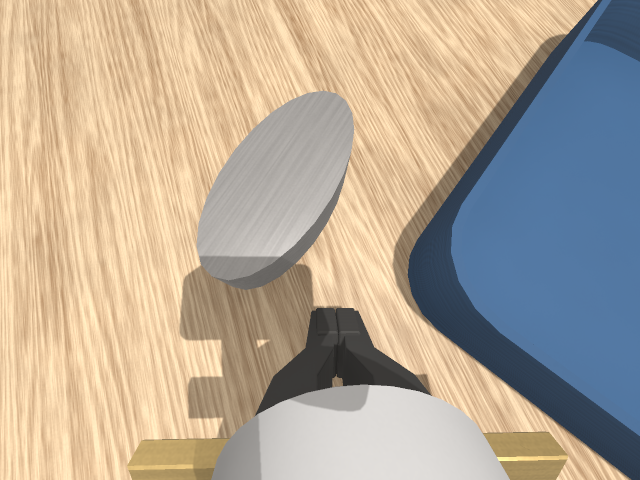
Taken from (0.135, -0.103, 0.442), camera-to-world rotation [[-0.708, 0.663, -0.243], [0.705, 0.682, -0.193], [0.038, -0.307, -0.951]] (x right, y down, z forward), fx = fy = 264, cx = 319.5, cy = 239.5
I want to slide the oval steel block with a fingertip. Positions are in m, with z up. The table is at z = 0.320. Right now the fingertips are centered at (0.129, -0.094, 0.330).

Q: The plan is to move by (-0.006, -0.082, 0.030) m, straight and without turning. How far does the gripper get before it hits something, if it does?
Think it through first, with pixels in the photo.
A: Path of the gripper's tip: (334, 329) to (191, 147)
Height above the table: 0.010 m to 0.040 m
After 0.024 m, a finger hits the oval steel block at (274, 263).
Answer: About 0.024 m

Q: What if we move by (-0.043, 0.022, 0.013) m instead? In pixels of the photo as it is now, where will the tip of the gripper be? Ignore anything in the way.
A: (455, 288)
